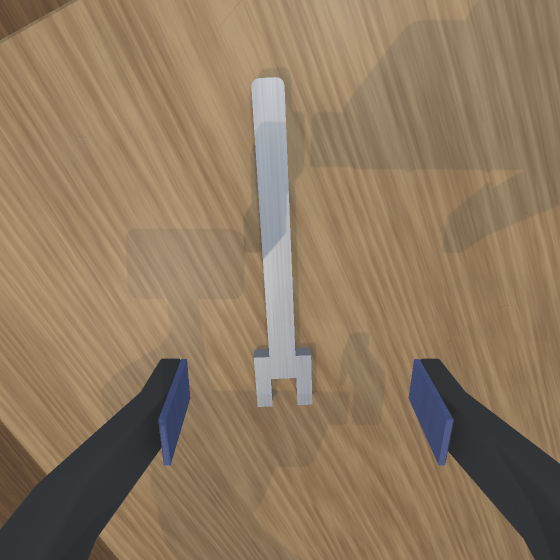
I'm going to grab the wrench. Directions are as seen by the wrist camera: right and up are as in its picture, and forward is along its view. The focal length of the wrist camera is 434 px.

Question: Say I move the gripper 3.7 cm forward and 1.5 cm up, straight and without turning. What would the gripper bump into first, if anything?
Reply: Nothing

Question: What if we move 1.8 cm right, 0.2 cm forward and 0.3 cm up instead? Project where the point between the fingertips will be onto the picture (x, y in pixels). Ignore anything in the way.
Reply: (343, 370)

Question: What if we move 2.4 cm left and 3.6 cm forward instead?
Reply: (249, 362)

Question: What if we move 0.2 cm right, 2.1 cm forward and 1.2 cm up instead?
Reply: (302, 342)

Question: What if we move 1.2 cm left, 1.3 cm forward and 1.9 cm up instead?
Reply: (271, 330)

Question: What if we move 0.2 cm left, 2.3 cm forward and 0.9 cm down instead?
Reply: (294, 387)

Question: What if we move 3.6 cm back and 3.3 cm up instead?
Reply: (305, 302)
